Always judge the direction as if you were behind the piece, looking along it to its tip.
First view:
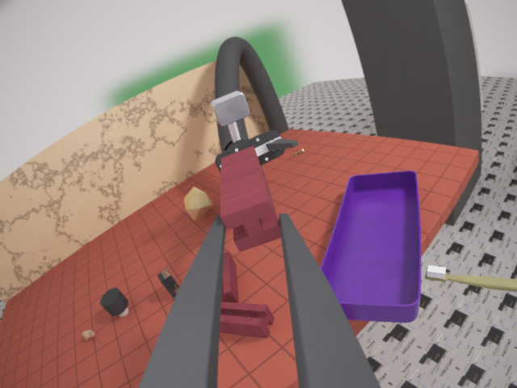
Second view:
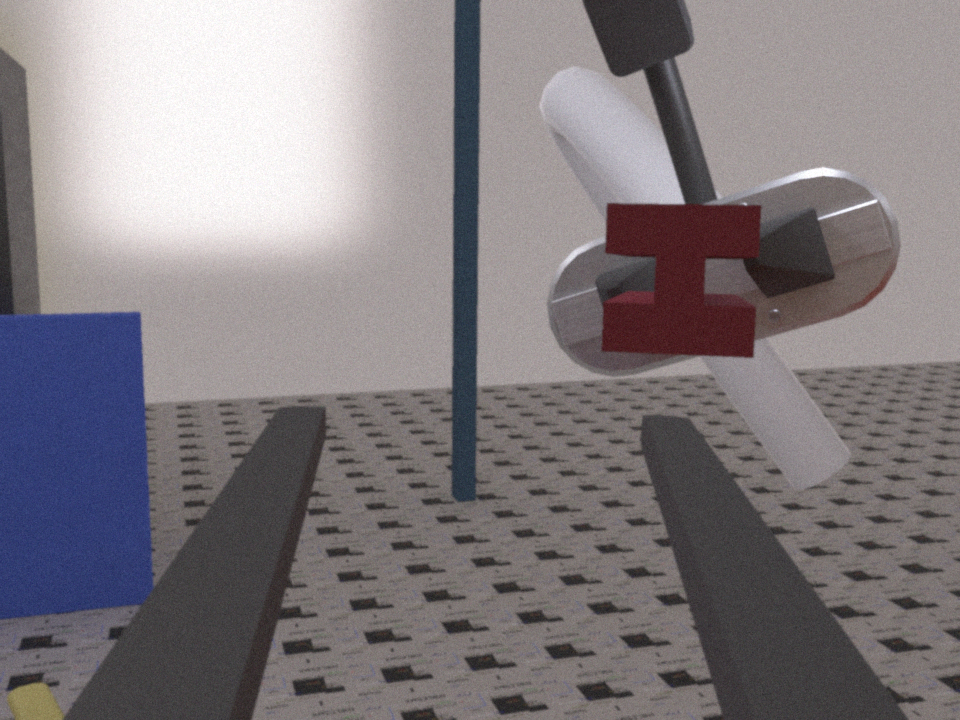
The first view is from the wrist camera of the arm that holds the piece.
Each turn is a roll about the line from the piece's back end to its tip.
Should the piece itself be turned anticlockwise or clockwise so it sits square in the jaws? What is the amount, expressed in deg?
clockwise, 19°
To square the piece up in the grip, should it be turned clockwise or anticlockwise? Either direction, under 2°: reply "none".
clockwise
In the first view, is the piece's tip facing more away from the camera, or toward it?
away
